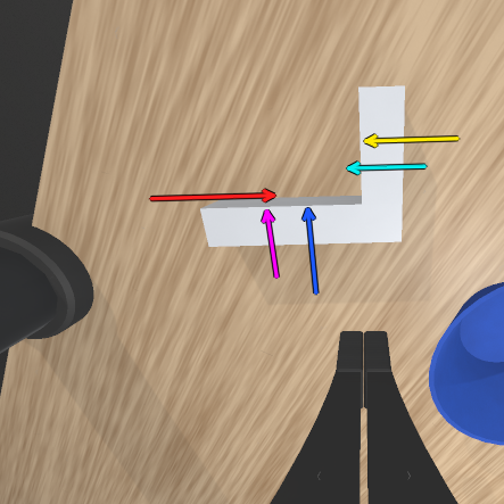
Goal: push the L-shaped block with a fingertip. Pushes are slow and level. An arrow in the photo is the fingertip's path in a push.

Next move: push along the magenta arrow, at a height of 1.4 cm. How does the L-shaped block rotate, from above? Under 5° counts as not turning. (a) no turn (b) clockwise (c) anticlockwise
b
